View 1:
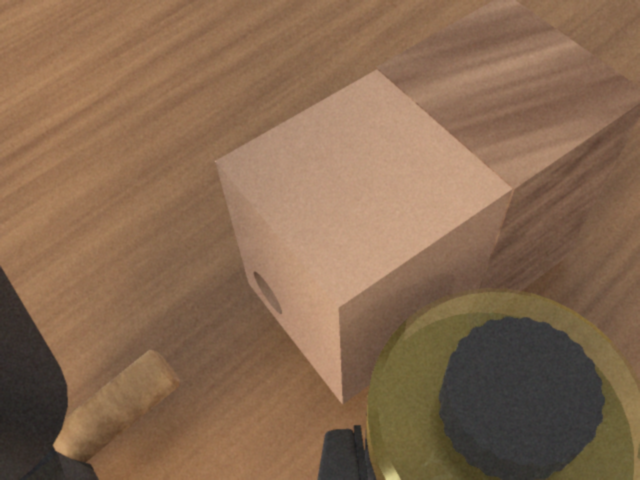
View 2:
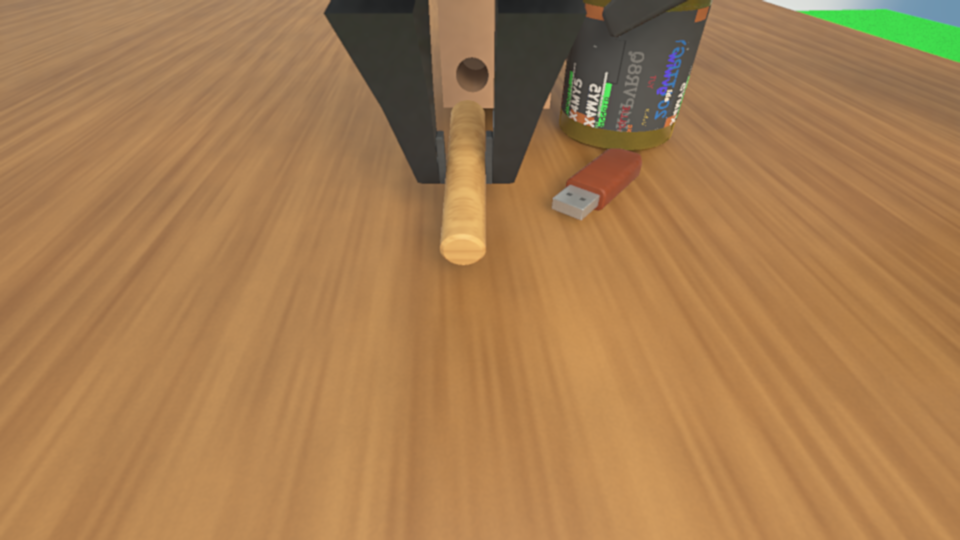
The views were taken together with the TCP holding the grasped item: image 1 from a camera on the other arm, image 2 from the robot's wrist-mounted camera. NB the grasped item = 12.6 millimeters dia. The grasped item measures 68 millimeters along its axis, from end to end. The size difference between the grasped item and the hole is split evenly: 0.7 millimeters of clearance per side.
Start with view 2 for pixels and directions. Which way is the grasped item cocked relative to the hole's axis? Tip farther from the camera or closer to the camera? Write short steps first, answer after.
If it were straight, the grasped item would be seen about 21° from end-on
It's seen about 31° from end-on
Its rear end leans 31 - 21 = 10° farther from the camera, so its tip points closer to the camera
Final answer: closer
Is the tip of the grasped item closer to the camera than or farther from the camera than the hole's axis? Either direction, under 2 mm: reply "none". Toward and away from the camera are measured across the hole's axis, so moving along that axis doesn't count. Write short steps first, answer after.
View 2: tip at x=468, y=114, hole at x=472, y=75
View 1: tip at x=166, y=366, hole at x=267, y=292
Let g be the gap along the axis, d the offset away from view 2's camera, and s the offset to the right in view 2
s ≈ 0.5 mm
In view 2 it looks 13.3 mm out along the axis: 0.29 g + 0.96 d = 13.3
In view 1 it looks 33.1 mm out along the axis: 0.98 g + 0.17 d - 0.05 s = 33.1
Solving: g = 33.1 mm, d = 3.8 mm
Final answer: farther
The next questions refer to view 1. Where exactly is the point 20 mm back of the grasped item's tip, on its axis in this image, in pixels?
x=105, y=415
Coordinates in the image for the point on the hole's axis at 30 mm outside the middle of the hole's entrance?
x=173, y=354
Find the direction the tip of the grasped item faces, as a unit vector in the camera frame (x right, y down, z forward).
[0.77, -0.62, 0.14]
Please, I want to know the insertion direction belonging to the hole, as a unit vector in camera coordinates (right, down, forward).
[0.81, -0.52, 0.29]
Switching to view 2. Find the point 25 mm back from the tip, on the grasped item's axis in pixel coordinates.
x=466, y=156
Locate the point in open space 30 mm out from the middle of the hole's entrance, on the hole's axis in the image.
x=468, y=100
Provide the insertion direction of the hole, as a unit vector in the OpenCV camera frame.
[0.03, -0.67, 0.75]
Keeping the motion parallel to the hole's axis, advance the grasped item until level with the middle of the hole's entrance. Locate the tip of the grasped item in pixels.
x=472, y=85
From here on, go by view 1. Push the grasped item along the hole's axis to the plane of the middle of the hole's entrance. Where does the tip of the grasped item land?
x=268, y=299
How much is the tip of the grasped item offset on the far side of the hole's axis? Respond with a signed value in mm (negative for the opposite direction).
3.8
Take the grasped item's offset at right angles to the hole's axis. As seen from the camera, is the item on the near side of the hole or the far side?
far
